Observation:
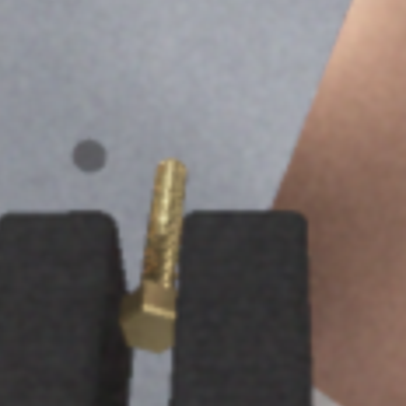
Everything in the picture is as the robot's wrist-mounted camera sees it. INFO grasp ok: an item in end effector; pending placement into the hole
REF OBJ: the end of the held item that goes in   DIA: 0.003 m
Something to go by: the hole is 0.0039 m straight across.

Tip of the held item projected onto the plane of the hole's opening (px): (186, 142)
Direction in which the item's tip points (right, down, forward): [0.00, -0.68, 0.73]
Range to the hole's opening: 10.9 cm
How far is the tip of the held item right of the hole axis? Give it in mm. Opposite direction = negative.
11
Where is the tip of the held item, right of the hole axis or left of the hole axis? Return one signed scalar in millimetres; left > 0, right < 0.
-11
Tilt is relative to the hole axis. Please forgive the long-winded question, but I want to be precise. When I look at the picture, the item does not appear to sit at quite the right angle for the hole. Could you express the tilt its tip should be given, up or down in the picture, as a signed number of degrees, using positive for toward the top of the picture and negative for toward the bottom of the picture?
-22°
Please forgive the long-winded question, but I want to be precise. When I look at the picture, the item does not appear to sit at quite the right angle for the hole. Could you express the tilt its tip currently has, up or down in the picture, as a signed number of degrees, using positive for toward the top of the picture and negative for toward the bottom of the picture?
+22°
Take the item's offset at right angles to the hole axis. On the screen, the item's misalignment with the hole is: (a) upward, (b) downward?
(a) upward
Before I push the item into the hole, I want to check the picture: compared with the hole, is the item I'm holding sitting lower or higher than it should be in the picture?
higher
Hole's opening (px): (89, 156)
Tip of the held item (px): (171, 170)
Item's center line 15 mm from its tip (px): (158, 274)
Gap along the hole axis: 15 mm
